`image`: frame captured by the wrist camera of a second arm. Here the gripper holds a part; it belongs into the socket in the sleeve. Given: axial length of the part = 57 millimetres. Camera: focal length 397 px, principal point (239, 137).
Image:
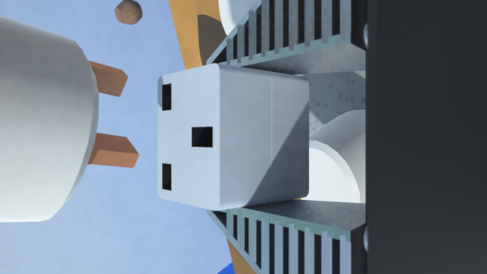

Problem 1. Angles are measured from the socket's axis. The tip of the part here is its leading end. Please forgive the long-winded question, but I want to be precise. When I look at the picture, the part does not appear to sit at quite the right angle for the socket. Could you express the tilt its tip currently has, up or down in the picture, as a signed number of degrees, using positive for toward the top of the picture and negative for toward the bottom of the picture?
-8°
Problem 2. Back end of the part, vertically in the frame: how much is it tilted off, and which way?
8°, up
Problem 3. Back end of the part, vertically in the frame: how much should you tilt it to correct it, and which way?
8°, down
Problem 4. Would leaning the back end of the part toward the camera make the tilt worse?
Yes
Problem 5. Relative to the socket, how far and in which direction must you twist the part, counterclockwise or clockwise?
Twist it 31° counterclockwise.
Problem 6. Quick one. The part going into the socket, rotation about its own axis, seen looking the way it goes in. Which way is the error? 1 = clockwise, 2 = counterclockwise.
1
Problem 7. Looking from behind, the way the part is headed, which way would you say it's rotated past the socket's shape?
Clockwise.
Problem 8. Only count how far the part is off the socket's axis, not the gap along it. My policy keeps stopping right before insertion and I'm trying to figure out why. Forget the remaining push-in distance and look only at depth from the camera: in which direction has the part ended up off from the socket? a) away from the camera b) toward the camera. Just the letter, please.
a
